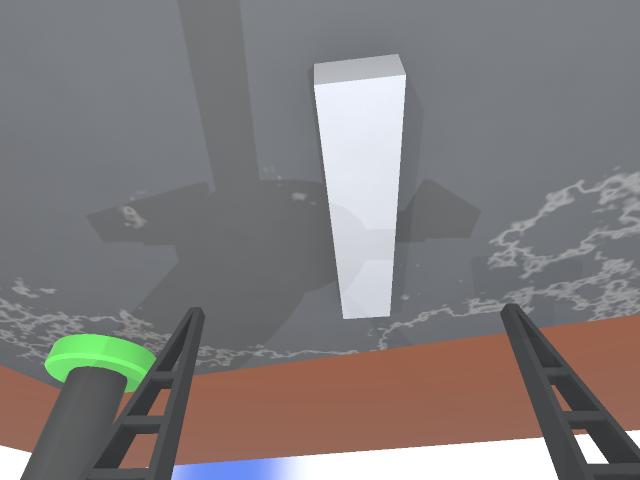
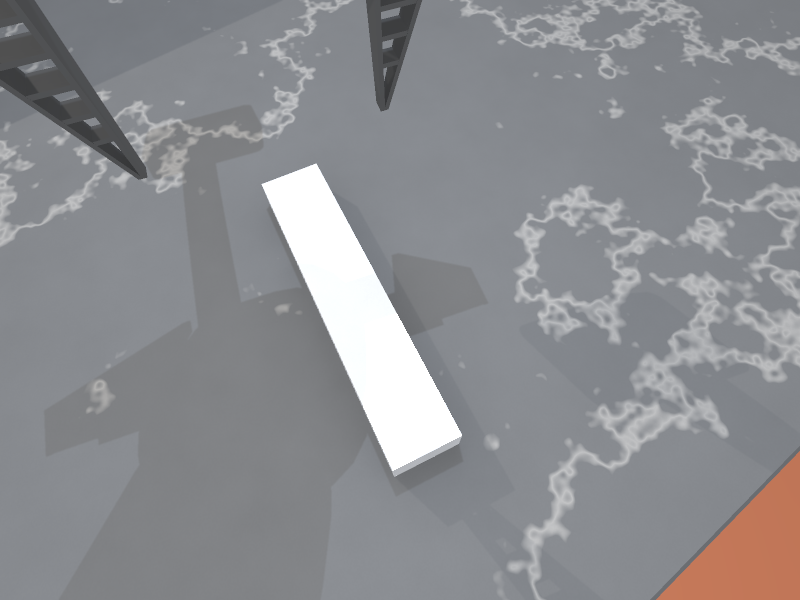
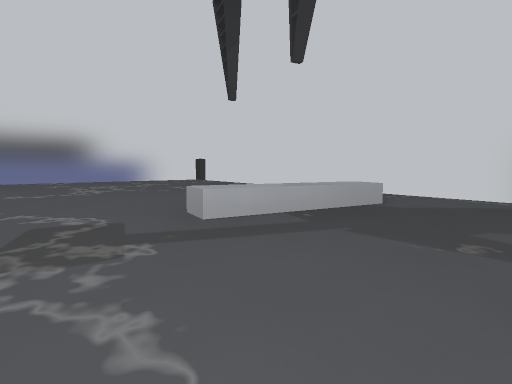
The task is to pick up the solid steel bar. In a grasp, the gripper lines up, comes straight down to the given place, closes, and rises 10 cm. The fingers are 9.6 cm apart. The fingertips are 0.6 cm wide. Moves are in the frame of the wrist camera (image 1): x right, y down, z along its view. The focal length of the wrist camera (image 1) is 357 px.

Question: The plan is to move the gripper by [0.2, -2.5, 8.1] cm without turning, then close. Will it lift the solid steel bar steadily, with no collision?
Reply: Yes
